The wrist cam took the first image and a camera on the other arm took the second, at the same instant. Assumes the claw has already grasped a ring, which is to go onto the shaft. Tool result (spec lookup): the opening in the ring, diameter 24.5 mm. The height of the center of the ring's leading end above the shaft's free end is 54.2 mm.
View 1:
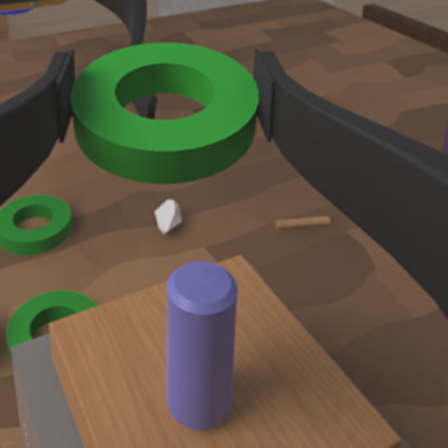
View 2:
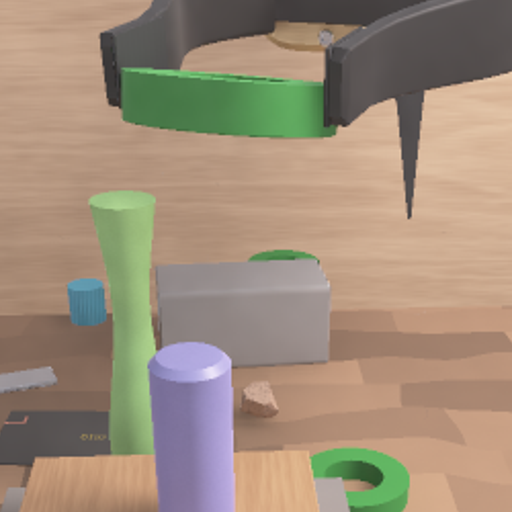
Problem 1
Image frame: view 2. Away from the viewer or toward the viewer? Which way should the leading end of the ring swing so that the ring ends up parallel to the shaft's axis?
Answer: Away

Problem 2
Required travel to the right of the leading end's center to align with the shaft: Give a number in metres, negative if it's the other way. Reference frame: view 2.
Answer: -0.0112

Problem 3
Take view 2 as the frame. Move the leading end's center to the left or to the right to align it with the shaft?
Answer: Left

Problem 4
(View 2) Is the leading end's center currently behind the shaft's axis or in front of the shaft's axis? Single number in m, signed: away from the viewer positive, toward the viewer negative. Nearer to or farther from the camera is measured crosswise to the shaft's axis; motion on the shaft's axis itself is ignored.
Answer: -0.0021

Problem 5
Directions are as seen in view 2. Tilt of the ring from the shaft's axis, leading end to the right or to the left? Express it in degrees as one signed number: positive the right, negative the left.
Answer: -4
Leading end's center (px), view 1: (164,121)
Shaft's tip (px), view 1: (202,281)
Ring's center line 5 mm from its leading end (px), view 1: (164,105)
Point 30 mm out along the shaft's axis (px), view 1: (204,194)
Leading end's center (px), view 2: (230,126)
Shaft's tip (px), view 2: (189,356)
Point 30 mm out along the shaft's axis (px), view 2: (183,235)
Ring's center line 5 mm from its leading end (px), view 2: (231,101)
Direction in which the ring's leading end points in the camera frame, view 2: [-0.07, 0.90, 0.42]
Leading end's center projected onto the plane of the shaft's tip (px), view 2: (235,358)
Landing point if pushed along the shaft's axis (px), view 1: (164,289)

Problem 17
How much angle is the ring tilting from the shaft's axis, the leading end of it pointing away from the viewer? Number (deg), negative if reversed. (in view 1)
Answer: 9
